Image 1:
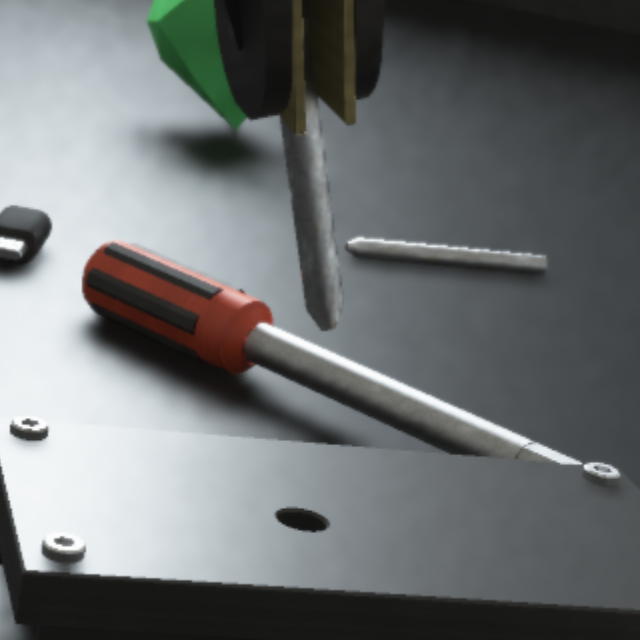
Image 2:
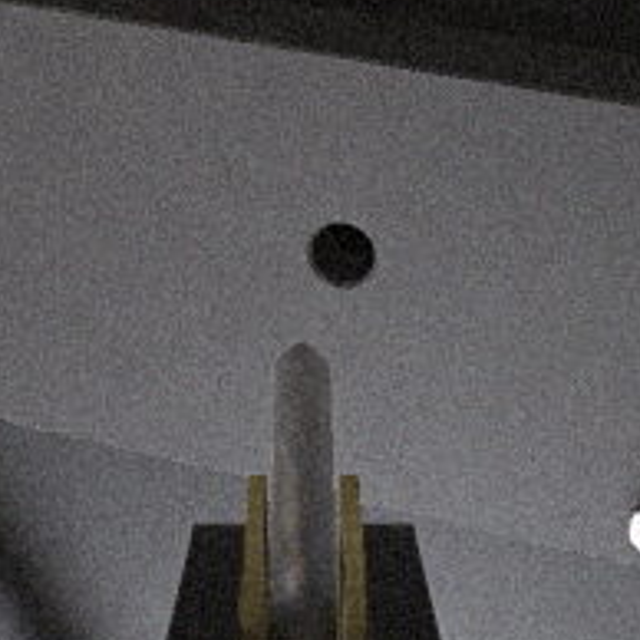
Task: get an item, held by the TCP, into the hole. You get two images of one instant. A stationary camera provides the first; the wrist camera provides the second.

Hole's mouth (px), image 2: [341, 254]
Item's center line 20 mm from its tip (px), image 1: [306, 166]
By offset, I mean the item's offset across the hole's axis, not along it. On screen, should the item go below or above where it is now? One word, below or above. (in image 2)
below
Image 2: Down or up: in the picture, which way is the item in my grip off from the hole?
up
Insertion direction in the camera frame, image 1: [-0.14, 0.88, 0.45]
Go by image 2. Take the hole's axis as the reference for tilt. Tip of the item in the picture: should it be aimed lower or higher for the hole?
lower
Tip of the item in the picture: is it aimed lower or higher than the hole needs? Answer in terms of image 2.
higher
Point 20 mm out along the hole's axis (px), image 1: [333, 379]
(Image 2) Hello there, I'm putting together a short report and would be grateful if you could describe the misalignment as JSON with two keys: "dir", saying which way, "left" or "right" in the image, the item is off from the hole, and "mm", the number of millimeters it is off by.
{"dir": "right", "mm": 3.8}
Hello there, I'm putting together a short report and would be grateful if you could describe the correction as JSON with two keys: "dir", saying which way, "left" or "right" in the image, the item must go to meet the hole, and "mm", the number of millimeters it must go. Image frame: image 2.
{"dir": "left", "mm": 3.8}
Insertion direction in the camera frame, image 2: [0.27, -0.30, 0.91]
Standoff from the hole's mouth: 28.0 mm
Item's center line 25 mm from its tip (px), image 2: [302, 580]
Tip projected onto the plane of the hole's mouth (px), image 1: [284, 531]
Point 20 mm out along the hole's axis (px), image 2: [284, 343]
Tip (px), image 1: [328, 328]
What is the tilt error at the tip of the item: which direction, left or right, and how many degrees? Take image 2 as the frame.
Left, 16°
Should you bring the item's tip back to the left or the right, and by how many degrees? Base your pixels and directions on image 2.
The right, 16°
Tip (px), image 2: [301, 351]
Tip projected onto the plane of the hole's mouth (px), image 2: [379, 223]
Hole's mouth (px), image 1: [302, 519]
